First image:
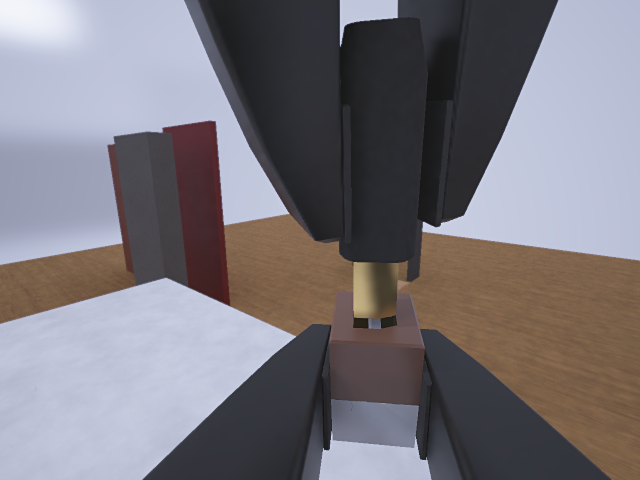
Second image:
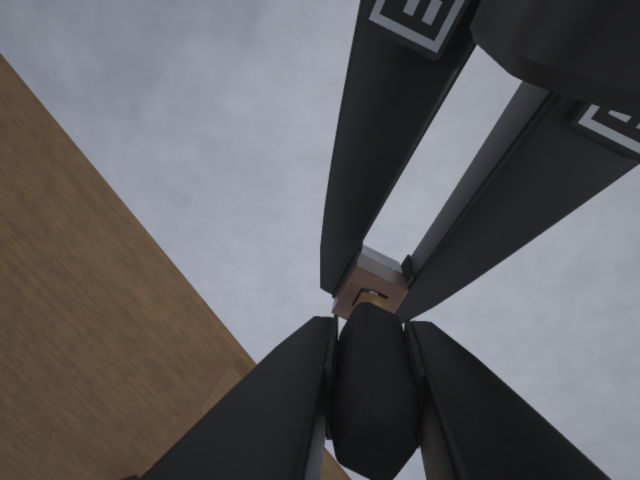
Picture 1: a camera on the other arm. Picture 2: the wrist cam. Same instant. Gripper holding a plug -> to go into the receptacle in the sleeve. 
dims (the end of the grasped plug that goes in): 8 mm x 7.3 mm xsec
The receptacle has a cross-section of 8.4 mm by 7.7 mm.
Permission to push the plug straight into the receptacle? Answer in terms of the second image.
Yes. It's lined up and straight, so push it straight in.
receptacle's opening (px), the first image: (374,314)
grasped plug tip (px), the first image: (374,306)
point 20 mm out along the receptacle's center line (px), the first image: (377,211)
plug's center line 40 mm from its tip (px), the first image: (379,60)
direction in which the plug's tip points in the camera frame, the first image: [0.05, 0.93, 0.37]
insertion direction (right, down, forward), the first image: [0.04, 0.93, 0.38]
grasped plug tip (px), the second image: (369,306)
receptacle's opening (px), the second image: (368,302)
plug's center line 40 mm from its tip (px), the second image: (374,429)
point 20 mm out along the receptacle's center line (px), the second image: (370,344)
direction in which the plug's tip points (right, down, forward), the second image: [0.13, -0.27, 0.95]
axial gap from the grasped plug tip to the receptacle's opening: 2 mm
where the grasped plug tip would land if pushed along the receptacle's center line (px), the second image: (368,303)
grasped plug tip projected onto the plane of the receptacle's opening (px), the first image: (374,314)
